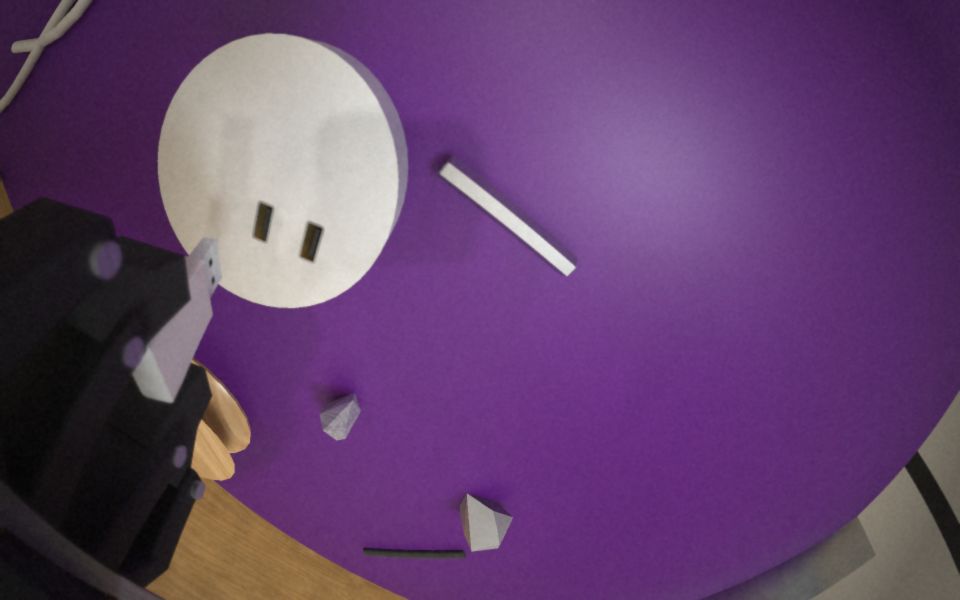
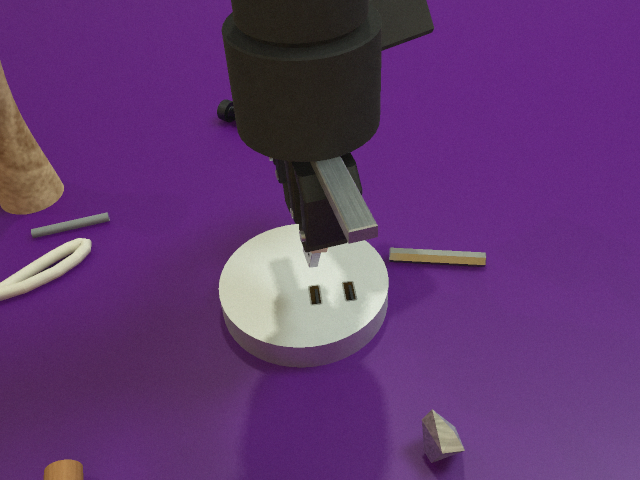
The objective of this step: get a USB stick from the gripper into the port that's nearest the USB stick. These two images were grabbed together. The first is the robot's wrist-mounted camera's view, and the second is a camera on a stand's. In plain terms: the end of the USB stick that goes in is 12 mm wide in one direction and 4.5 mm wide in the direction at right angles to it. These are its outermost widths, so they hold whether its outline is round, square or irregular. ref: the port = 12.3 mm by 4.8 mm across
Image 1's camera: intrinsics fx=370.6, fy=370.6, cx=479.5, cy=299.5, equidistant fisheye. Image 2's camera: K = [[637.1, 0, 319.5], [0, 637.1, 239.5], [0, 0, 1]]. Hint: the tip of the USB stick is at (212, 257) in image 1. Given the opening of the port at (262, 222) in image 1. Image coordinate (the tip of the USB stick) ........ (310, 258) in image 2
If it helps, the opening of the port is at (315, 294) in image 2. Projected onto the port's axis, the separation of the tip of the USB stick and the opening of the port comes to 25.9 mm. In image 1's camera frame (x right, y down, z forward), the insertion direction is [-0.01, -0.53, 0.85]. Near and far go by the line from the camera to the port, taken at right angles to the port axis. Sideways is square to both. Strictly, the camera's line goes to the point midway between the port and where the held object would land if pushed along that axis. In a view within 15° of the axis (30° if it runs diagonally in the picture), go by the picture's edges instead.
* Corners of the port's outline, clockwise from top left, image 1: (260, 202), (272, 207), (265, 241), (253, 236)
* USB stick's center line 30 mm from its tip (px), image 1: (162, 341)
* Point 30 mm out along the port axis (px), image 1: (207, 268)
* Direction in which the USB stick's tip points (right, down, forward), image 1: [-0.17, -0.63, 0.76]
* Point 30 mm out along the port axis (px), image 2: (312, 252)
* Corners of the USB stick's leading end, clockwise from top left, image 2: (302, 250), (311, 249), (317, 267), (308, 268)
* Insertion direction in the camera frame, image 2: [0.04, 0.73, 0.68]
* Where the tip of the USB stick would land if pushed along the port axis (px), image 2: (312, 294)
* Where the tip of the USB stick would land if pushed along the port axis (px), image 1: (259, 220)
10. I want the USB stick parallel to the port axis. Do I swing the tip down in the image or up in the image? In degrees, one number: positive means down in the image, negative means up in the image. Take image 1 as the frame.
+11
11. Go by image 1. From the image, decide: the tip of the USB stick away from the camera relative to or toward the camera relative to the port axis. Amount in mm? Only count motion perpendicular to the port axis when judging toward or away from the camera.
Away, 0.6 mm
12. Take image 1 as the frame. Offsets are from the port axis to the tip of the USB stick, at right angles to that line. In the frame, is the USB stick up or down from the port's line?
It's up from the line in the frame.
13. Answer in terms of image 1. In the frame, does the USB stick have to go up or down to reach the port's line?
It has to go down in the frame.
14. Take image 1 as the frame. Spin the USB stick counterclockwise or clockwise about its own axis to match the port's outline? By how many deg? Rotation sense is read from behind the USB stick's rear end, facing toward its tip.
Clockwise, 9°
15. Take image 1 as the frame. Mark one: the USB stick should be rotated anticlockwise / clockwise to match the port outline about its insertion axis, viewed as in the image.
clockwise
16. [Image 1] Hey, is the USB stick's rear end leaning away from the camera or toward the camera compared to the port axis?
Toward
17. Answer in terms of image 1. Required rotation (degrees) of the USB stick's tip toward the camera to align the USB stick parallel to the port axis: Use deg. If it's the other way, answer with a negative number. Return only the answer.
+5
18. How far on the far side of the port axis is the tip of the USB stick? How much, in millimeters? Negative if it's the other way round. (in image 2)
+0.2
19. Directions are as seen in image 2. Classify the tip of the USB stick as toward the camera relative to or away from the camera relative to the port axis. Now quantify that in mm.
Away, 0.2 mm
